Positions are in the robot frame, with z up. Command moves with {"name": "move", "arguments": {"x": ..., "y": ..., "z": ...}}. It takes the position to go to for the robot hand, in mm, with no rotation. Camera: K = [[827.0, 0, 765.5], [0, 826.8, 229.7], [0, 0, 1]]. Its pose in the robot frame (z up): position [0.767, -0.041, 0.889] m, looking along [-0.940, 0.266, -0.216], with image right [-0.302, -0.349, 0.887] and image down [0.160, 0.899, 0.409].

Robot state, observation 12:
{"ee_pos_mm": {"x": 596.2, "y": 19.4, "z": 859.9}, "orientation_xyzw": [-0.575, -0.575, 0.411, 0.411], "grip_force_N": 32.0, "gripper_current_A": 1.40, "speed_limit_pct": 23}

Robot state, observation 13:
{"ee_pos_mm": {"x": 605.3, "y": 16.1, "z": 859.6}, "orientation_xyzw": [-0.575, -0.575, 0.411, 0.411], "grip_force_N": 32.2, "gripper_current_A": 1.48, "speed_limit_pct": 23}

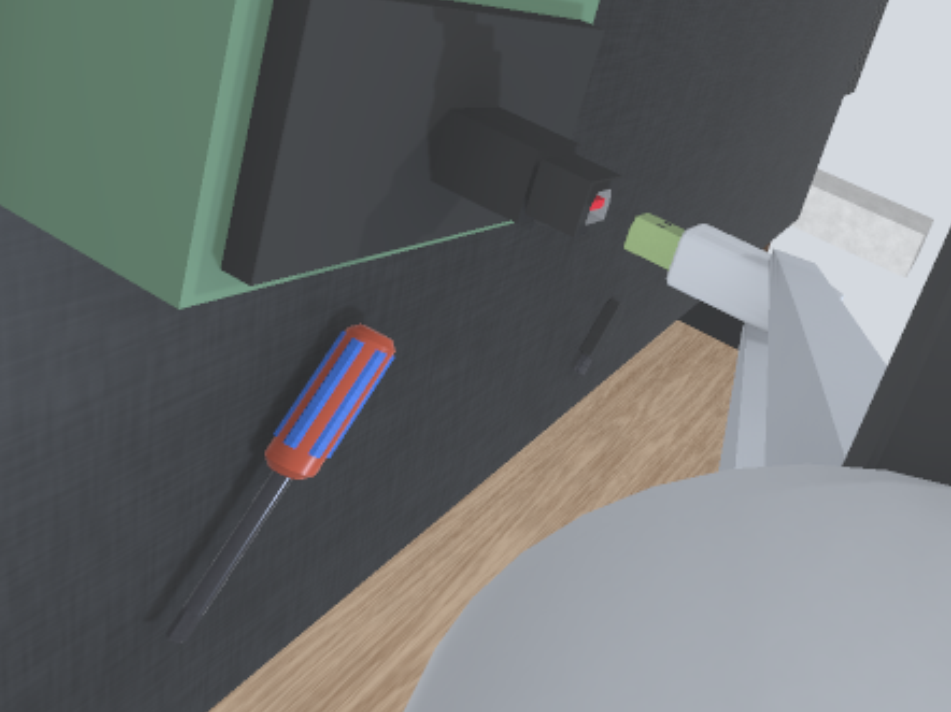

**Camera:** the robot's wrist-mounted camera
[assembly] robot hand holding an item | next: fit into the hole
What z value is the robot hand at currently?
859.6 mm

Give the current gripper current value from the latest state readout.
1.48 A

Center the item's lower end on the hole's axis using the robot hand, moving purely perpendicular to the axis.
{"name": "move", "arguments": {"x": 605.1, "y": 15.1, "z": 859.6}}
